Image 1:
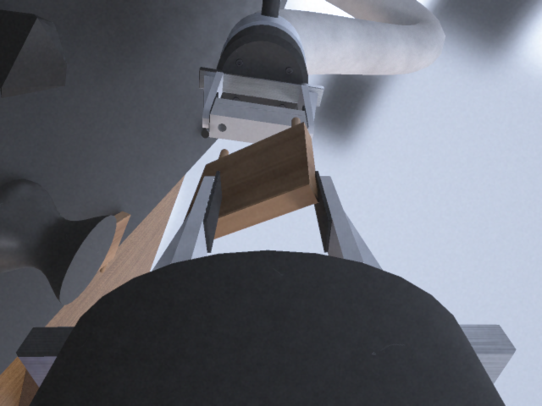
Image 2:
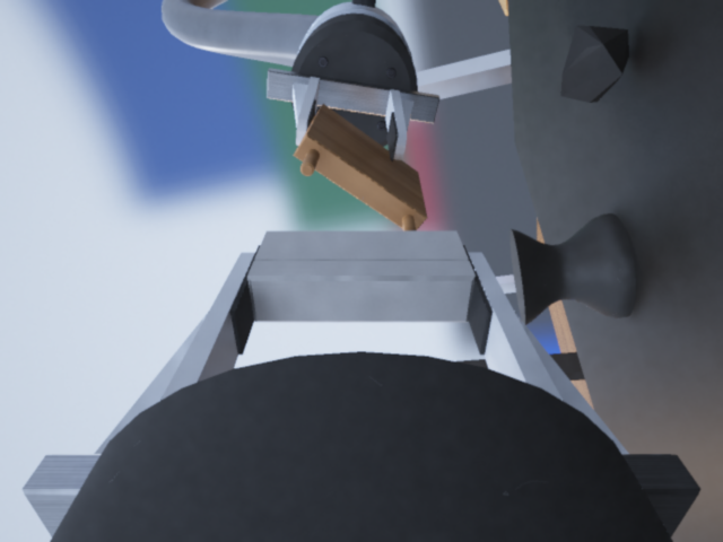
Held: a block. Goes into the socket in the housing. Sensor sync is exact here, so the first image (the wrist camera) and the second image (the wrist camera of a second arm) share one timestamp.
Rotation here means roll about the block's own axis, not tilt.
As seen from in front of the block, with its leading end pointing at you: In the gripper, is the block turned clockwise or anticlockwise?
Clockwise
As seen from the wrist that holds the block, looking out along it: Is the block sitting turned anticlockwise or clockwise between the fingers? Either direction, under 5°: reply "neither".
Anticlockwise
